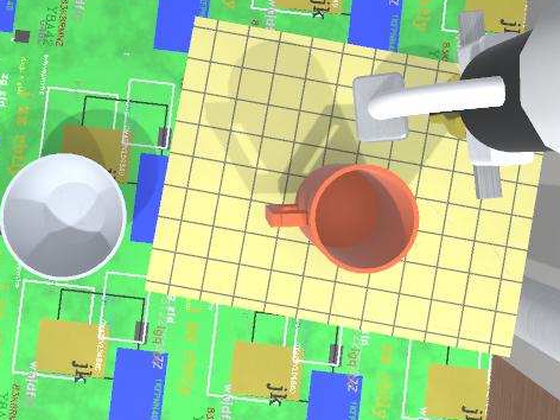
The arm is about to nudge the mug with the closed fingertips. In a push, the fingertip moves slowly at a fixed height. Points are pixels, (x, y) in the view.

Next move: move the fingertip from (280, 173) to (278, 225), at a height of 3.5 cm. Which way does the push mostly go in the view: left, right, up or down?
down

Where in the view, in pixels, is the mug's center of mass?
(340, 211)

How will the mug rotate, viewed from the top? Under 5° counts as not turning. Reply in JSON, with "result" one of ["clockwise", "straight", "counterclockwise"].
{"result": "counterclockwise"}
